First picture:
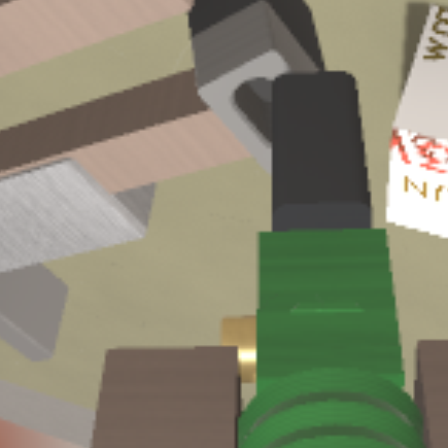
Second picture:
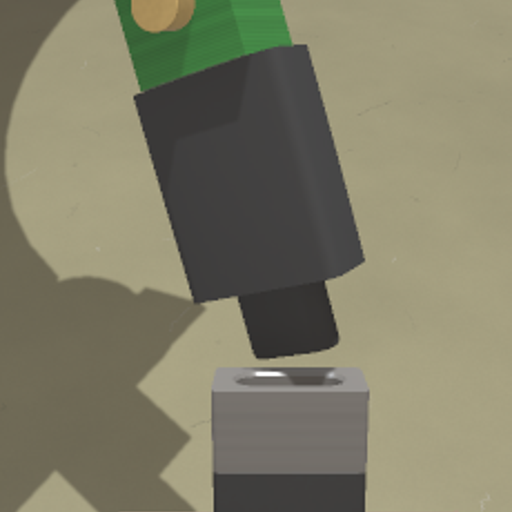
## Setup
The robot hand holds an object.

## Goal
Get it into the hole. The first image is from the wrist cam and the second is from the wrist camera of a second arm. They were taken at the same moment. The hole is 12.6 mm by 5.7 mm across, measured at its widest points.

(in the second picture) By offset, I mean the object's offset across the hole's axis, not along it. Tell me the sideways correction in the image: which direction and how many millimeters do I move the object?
Left, 0.9 mm

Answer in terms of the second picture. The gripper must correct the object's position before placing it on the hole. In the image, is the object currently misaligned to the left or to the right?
To the right

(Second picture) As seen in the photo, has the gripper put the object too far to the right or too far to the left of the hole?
It has put it too far to the right.

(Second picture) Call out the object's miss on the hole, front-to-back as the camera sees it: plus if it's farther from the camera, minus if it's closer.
+4.9 mm

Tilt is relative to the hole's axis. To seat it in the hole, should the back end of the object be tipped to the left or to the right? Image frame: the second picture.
right

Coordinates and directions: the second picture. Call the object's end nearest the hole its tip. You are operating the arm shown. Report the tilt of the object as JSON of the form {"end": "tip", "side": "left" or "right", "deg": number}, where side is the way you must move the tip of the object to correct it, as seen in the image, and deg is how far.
{"end": "tip", "side": "left", "deg": 15.4}
